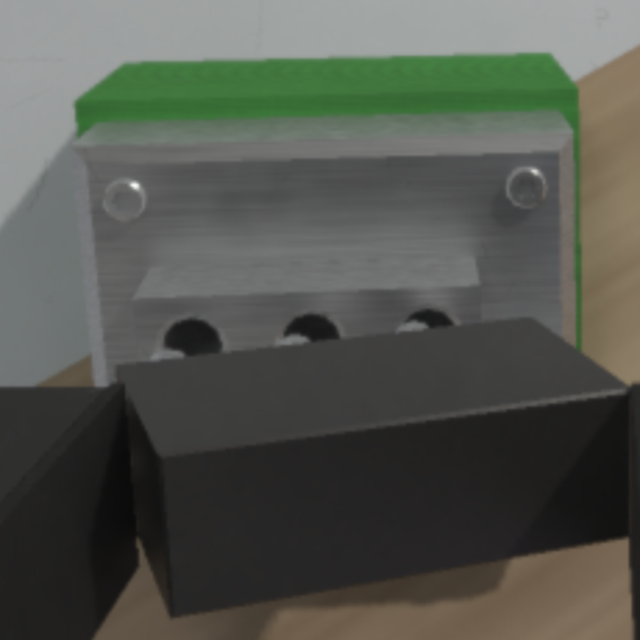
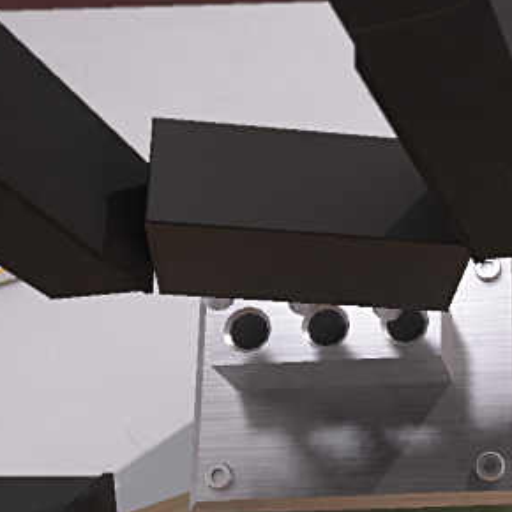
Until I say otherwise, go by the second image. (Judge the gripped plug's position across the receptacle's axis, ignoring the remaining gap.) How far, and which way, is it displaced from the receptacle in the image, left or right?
1.2 mm left
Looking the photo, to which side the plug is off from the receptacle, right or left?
Left
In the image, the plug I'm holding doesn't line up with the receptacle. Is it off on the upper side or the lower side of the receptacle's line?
upper
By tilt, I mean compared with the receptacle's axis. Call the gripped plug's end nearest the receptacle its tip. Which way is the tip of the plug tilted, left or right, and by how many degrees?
Left, 17 degrees
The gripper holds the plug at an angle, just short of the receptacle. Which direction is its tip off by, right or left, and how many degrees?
Left, 17 degrees
